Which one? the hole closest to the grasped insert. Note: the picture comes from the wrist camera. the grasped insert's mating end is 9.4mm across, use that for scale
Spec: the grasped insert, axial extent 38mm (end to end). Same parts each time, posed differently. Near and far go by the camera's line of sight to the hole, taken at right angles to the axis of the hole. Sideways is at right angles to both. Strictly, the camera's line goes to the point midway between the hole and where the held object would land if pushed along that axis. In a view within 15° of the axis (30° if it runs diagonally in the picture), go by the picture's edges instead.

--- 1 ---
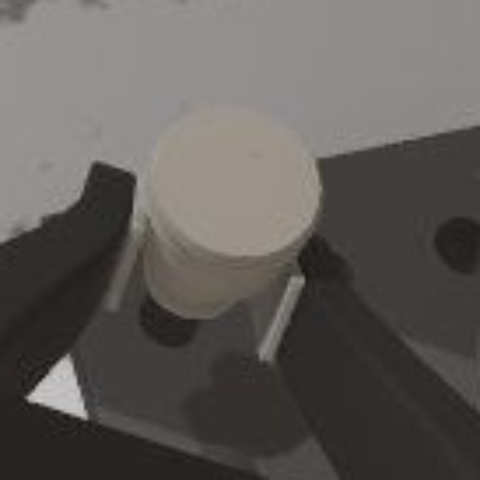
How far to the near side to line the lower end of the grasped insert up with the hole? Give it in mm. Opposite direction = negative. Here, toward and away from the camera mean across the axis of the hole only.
-0.5

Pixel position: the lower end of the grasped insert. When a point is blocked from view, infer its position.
(184, 291)

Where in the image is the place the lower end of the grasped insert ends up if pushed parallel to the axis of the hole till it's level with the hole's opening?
(168, 316)

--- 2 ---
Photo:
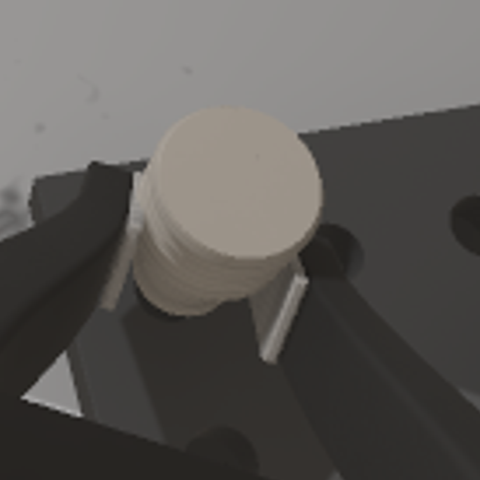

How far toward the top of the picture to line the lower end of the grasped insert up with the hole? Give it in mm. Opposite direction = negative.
0.0

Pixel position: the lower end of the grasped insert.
(170, 286)

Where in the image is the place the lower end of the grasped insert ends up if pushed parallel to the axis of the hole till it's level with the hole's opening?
(169, 287)
